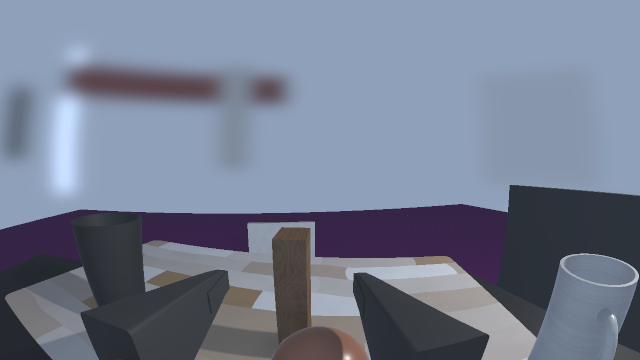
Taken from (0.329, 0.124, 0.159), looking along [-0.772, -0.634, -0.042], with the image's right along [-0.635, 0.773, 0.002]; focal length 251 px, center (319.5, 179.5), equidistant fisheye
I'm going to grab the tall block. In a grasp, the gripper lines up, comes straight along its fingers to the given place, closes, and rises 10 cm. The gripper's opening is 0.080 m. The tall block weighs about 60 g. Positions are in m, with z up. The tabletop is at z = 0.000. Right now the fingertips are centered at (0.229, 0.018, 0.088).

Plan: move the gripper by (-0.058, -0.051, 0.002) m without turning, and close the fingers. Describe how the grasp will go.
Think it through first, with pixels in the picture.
Open fingertips: (253, 243) and (339, 244)
Their height above the table: 0.090 m
Way in: clear.
The fingers overlap it by 0.055 m from their tips.
Width at the pads: 0.024 m
Once gripped, the pads press on it head-on.
Weight: about 60 g
Center of mass: (294, 296)
The pads can hold that.
Answer: It's held firmly, and lifts cleanly.

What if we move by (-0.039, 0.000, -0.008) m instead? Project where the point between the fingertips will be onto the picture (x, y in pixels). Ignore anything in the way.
(327, 275)

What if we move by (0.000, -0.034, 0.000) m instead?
(257, 268)

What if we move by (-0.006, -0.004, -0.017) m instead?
(292, 300)

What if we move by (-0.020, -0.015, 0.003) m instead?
(294, 263)
